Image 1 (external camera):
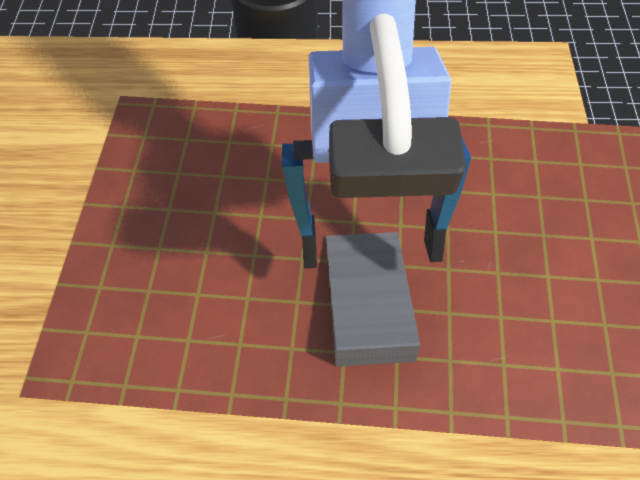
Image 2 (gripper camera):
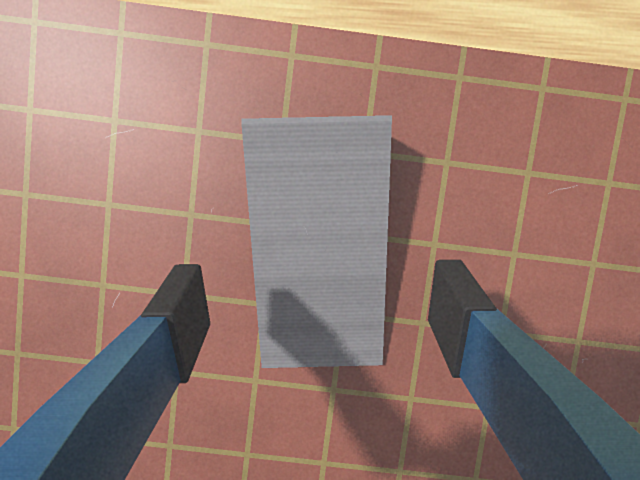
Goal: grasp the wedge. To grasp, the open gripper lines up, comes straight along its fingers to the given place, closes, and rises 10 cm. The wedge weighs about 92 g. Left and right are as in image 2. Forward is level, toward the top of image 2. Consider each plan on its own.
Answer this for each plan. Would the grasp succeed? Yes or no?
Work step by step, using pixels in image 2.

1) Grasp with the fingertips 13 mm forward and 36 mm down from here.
Open fingertips: [228, 247] and [407, 244]
Their height above the table: 11 mm
Way in: clear.
The fingers overlap it by 7 mm from their tips.
Width at the pads: 57 mm
Once gripped, the pads press on it head-on.
Weight: about 92 g
Center of mass: [318, 220]
The pads can hold that.
Answer: Yes

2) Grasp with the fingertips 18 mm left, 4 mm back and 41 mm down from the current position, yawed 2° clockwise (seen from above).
Open fingertips: [193, 278] and [365, 282]
Their height above the table: 5 mm
Way in: a finger hits the wedge at [368, 315].
Answer: No

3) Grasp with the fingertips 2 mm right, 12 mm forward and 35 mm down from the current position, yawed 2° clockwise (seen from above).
Open fingertips: [232, 246] and [411, 250]
Their height above the table: 12 mm
Way in: clear.
The fingers overlap it by 6 mm from their tips.
Width at the pads: 58 mm
Once gripped, the pads press on it head-on.
Weight: about 92 g
Center of mass: [318, 220]
The pads can hold that.
Answer: Yes

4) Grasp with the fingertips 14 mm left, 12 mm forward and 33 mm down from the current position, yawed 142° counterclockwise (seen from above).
Open fingertips: [211, 193] and [357, 303]
Their height above the table: 14 mm
Way in: a finger hits the wedge at [377, 282].
Answer: No

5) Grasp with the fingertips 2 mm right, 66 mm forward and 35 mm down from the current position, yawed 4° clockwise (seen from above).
Open fingertips: [231, 117] and [416, 127]
Their height above the table: 11 mm
Way in: clear.
The fingers overlap it by 20 mm from their tips.
Width at the pads: 57 mm
Once gripped, the pads press on it head-on.
Weight: about 92 g
Center of mass: [318, 220]
The pads can hold that.
Answer: Yes

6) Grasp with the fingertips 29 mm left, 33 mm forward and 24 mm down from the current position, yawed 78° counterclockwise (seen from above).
Open fingertips: [229, 293] and [263, 100]
Their height above the table: 23 mm
Way in: clear.
The fingers overlap it by 10 mm from their tips.
They meet a corner or a slope.
That's too steep for friction to hold.
Answer: No
